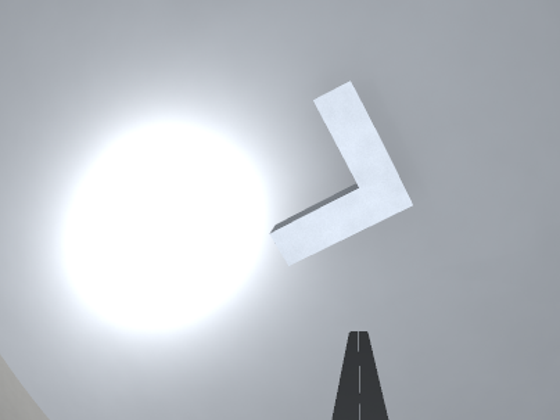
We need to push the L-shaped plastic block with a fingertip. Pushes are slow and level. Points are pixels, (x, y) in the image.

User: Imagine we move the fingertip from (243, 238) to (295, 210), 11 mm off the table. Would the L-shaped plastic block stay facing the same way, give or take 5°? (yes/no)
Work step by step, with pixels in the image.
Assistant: In the image, it goes mostly right.
The center of mass is at (346, 183).
The push's line passes through the center of mass.
Pushing right, through the center of mass, slides it with almost no turn.
Answer: yes
